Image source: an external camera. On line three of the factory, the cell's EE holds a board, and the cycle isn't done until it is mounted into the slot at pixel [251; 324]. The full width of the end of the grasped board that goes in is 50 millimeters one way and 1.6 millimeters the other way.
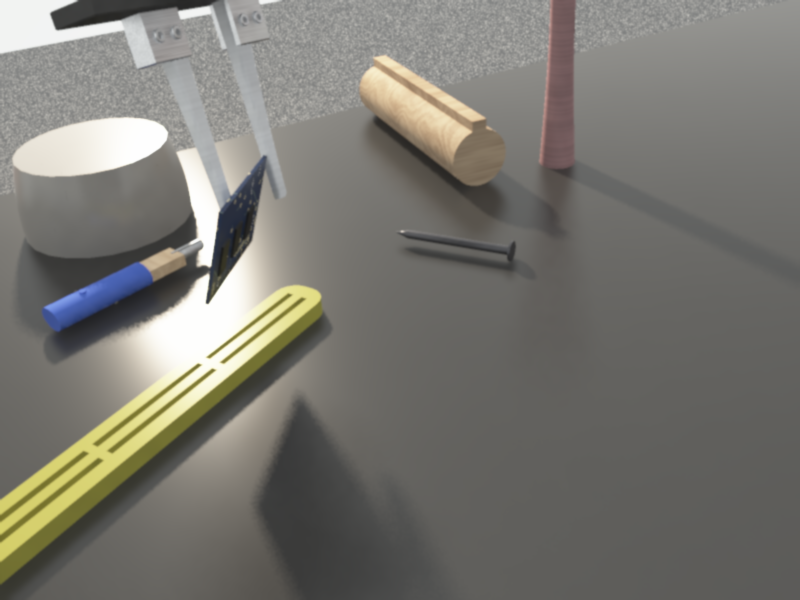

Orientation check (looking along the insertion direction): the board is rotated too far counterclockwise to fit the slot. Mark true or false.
True
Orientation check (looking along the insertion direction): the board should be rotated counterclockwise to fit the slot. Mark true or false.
False
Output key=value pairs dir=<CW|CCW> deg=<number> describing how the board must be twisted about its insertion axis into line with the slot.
dir=CW deg=22
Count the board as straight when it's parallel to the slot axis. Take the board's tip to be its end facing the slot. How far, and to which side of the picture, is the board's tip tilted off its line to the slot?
16° to the left
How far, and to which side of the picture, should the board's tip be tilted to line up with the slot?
16° to the right
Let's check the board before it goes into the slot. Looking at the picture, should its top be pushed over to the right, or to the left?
Left
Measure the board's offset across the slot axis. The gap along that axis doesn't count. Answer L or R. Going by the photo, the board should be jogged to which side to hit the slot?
R
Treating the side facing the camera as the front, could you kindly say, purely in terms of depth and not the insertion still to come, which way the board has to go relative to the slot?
Toward the front
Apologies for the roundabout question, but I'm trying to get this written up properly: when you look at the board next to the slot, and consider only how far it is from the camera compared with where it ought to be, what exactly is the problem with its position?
It's too far from the camera
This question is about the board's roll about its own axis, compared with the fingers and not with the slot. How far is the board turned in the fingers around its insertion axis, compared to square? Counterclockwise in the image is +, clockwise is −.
22°
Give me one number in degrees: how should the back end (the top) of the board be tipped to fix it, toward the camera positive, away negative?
-7°
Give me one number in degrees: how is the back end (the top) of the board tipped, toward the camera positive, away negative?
+7°
